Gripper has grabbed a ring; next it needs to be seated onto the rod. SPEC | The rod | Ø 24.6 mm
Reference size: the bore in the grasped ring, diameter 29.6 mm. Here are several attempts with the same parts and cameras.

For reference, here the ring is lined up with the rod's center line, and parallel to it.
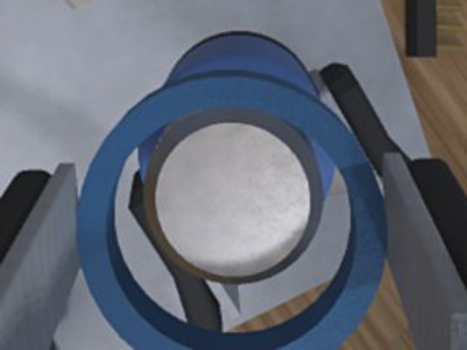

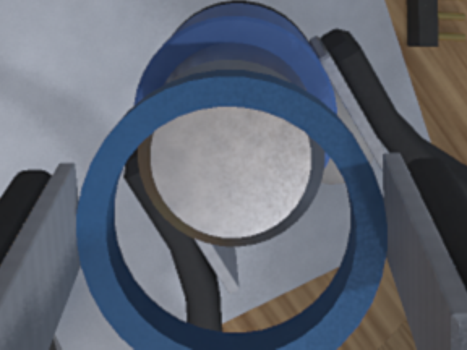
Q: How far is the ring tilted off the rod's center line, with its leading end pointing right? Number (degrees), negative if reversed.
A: 0

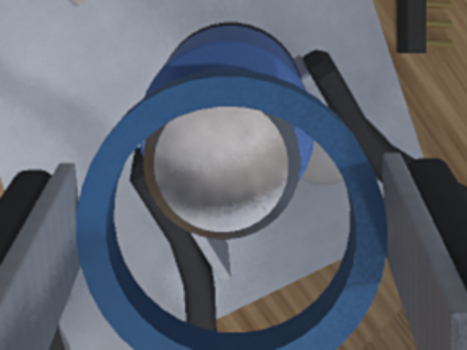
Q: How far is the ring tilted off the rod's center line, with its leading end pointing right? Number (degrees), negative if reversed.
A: 0

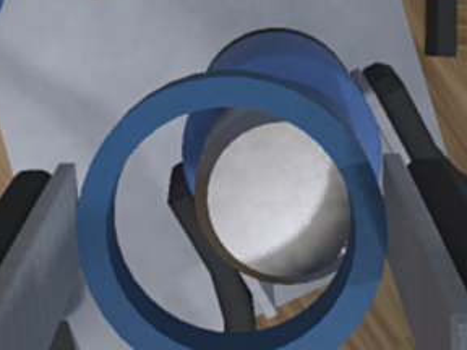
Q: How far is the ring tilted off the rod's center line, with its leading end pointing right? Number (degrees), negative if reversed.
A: -1

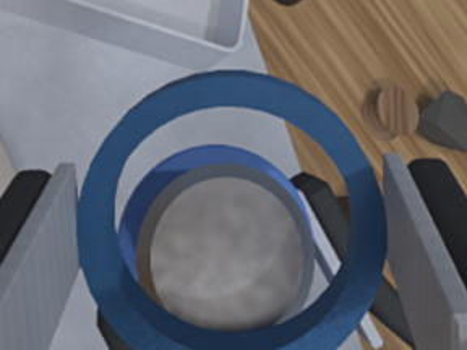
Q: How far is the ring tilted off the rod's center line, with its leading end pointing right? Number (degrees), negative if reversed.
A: +7

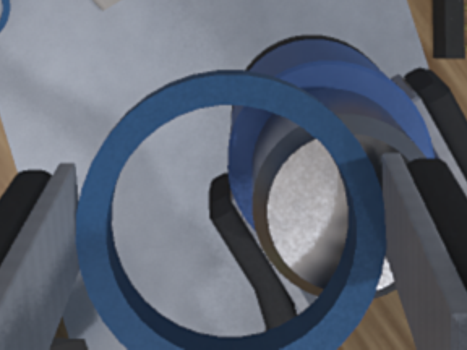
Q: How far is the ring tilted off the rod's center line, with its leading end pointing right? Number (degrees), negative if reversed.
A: -4

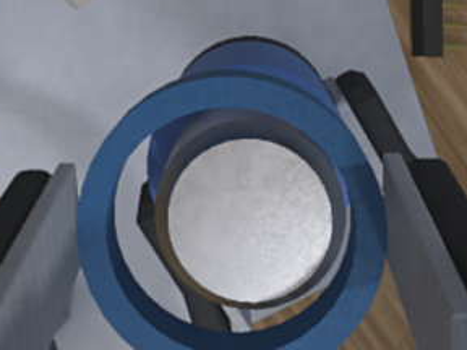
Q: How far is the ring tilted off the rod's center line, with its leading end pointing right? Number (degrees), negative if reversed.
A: 0
